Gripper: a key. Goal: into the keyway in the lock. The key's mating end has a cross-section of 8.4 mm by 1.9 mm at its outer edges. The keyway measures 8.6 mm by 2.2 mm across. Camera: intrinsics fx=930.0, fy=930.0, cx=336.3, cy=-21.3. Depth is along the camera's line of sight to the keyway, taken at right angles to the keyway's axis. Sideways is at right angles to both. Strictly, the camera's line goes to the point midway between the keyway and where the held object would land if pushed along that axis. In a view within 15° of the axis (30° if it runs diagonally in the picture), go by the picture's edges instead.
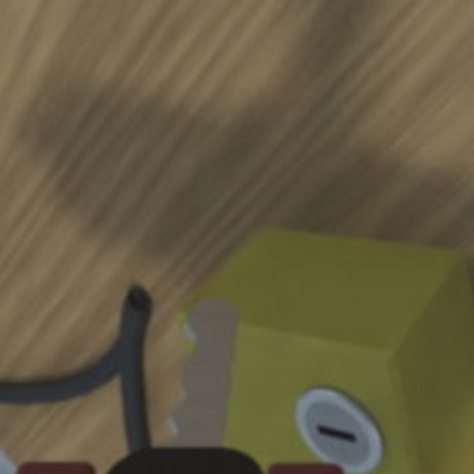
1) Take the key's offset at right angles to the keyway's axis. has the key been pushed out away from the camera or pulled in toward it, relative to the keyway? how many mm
pulled in toward the camera, 27.3 mm

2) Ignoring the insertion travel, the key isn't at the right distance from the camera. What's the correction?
Move it farther from the camera.

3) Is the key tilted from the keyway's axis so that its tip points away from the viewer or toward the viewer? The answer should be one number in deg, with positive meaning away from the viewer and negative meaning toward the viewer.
16.4

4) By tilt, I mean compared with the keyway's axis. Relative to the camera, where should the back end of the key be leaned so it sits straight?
Away from the camera

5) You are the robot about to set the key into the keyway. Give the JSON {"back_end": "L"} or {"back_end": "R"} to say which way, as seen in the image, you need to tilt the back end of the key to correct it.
{"back_end": "L"}

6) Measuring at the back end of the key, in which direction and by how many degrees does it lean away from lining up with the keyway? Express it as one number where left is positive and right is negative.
-25.6°

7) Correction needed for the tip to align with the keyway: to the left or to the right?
right

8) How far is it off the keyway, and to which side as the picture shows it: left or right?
31.1 mm to the left

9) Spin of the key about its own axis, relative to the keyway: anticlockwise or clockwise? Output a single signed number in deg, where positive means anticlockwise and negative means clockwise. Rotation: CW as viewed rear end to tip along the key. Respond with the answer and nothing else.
-14.5

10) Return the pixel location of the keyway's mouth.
[336, 433]

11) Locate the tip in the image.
[214, 302]

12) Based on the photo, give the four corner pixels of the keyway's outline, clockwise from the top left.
[316, 424], [354, 433], [357, 443], [318, 433]

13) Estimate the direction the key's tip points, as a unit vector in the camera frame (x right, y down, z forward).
[-0.01, -0.35, 0.94]

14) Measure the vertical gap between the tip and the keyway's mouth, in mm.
18.3 mm

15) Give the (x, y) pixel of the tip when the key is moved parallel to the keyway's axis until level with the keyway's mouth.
[274, 242]

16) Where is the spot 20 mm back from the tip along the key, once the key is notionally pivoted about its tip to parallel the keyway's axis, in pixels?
[135, 381]
